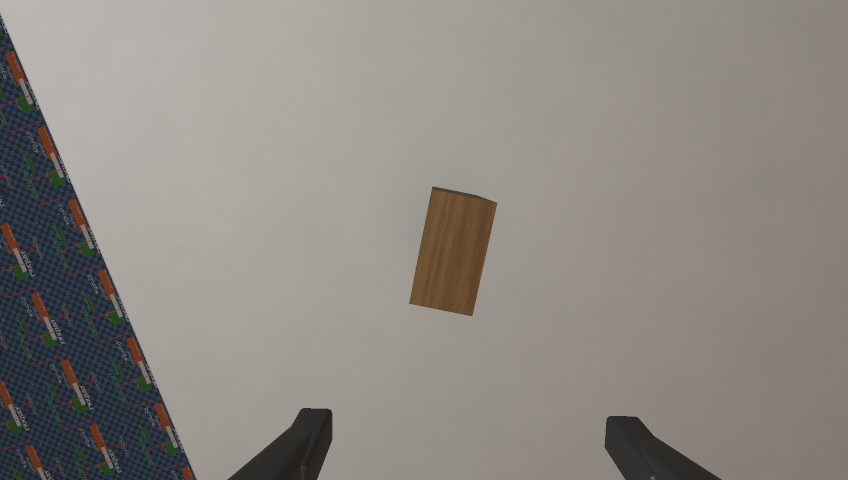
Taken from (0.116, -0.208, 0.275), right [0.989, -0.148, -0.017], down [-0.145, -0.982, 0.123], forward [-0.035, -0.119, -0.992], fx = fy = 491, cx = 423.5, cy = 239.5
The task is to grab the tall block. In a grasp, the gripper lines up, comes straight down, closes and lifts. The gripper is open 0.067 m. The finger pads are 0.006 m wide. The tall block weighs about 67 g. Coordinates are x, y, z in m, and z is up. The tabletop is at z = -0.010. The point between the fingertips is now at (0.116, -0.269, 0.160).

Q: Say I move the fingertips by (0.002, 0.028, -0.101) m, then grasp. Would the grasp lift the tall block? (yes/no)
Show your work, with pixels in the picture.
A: Open fingertips: (373, 252) and (523, 255)
Their height above the table: 0.069 m
Way in: clear.
The fingers overlap it by 0.025 m from their tips.
Width at the pads: 0.027 m
Once gripped, the pads press on it about 10° from head-on.
Weight: about 67 g
Center of mass: (448, 239), 0.004 m horizontally from the middle of where it's gripped
The pads can hold that.
Answer: yes
